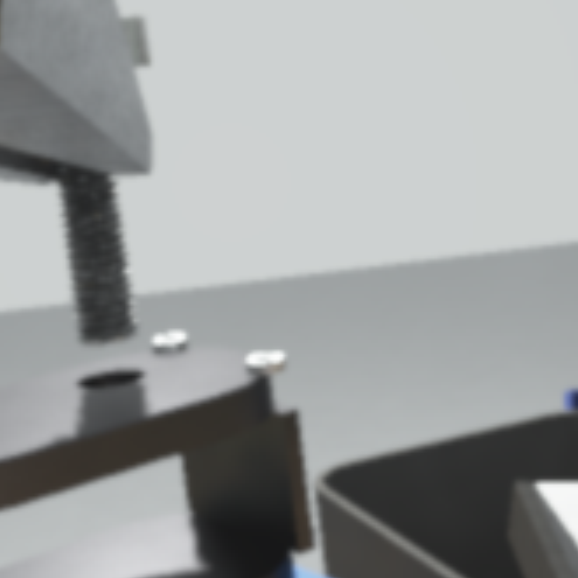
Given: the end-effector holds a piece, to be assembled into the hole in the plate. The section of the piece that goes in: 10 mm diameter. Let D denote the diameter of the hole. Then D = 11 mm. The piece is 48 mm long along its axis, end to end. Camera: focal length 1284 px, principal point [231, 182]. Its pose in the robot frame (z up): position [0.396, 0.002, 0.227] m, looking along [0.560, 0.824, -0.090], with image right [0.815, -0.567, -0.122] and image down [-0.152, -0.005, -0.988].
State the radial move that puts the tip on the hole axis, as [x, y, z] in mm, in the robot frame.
[-0.4, 0.0, 0.0]
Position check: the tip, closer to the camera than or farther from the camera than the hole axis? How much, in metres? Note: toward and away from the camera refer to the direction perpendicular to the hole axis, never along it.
Can't tell exactly from this view: somewhere between 0.002 m closer and 0.008 m farther. I'd look again from closer, or from another side.
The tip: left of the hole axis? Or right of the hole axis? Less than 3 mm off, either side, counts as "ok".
ok
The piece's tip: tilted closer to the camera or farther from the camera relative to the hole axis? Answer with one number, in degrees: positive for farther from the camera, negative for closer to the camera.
0
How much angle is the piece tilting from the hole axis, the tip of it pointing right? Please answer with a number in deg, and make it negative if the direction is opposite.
0
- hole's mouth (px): [111, 378]
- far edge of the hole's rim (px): [110, 371]
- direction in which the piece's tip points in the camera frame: [0.12, 0.99, 0.09]
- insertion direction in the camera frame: [0.12, 0.99, 0.09]
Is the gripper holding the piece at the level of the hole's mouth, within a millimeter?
no
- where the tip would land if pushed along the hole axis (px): [113, 378]
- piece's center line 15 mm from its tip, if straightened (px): [95, 242]
